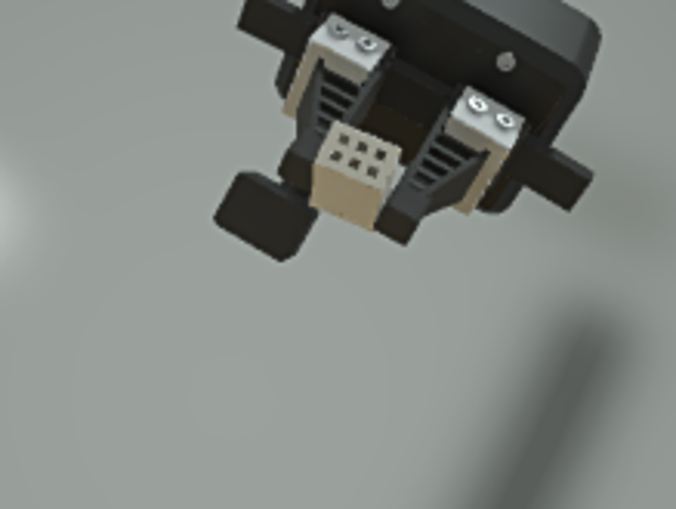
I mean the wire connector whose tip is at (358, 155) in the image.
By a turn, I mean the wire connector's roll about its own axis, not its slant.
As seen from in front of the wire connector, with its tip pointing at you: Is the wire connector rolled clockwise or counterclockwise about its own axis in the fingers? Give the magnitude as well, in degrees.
Counterclockwise, 5°

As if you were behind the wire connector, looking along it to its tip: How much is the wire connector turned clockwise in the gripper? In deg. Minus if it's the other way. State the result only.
+5

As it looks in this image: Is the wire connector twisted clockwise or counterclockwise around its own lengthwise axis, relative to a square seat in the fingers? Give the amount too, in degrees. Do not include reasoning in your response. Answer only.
Counterclockwise, 5°
